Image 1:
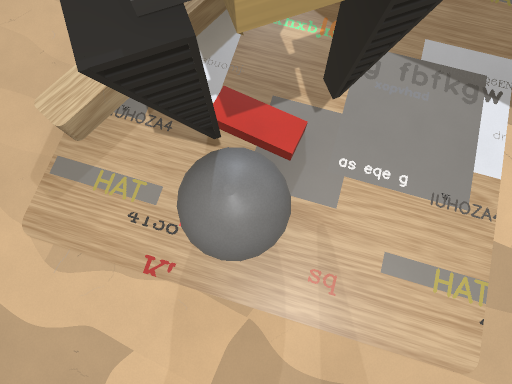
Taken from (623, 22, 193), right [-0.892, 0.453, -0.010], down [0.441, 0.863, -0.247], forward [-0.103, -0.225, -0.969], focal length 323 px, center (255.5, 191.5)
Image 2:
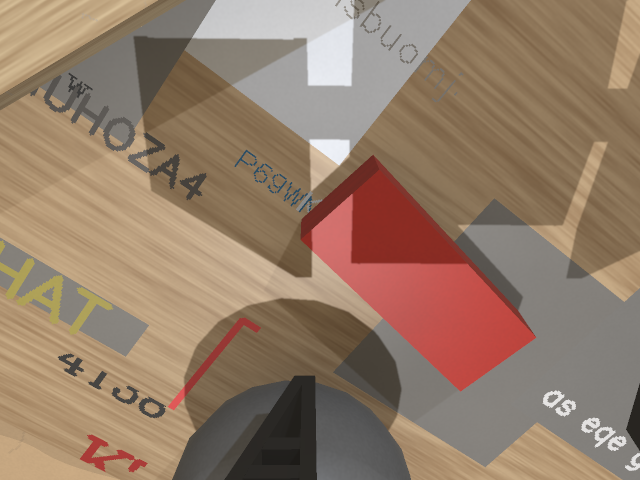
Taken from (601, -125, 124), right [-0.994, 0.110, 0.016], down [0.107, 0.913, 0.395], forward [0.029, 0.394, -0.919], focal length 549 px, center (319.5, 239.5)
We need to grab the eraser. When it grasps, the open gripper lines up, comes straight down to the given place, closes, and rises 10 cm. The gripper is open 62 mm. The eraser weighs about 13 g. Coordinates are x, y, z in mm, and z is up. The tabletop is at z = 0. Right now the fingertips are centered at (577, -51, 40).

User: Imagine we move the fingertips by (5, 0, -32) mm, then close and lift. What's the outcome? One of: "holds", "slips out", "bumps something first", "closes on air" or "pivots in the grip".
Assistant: holds

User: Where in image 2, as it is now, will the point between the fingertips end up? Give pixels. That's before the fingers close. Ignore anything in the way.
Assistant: (420, 318)

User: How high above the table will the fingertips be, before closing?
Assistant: 7 mm

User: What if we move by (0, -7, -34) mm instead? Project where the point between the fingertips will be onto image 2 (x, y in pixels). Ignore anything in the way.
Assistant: (437, 288)
